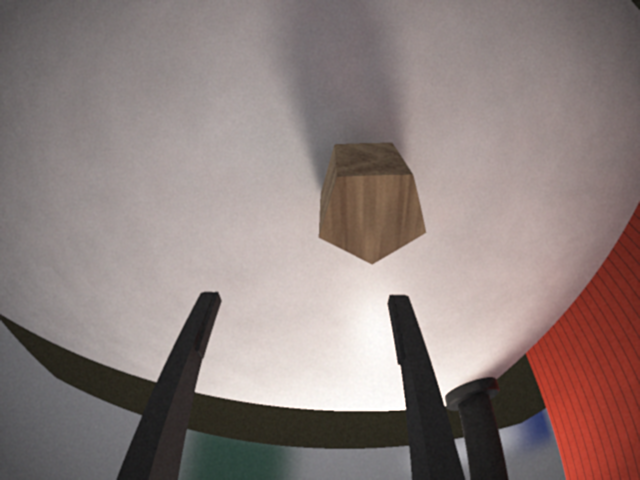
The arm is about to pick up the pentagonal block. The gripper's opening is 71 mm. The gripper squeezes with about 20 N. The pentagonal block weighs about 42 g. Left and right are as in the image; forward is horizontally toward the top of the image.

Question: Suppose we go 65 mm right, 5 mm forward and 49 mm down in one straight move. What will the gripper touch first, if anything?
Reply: The pentagonal block
